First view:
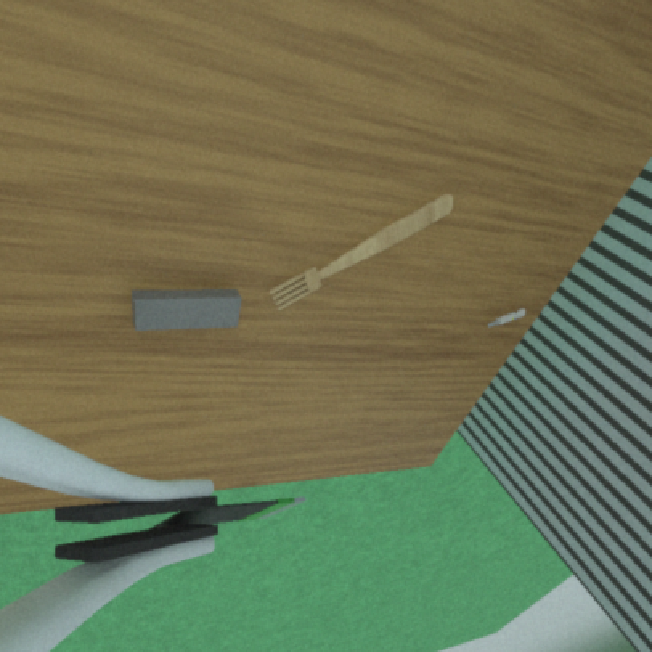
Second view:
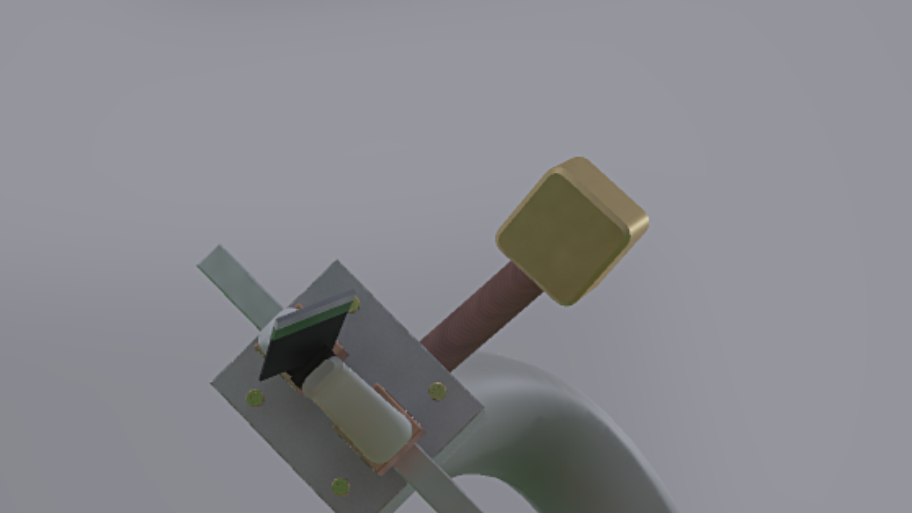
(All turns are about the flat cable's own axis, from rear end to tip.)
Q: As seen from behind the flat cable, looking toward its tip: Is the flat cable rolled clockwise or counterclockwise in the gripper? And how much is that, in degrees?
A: 19 degrees counterclockwise
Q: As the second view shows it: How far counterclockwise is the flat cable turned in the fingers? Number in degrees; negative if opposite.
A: -19
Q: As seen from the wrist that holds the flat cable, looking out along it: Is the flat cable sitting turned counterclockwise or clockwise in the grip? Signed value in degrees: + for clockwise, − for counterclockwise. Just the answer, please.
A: -19
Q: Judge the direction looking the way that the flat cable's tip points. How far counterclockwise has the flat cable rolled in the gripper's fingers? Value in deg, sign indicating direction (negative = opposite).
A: 19
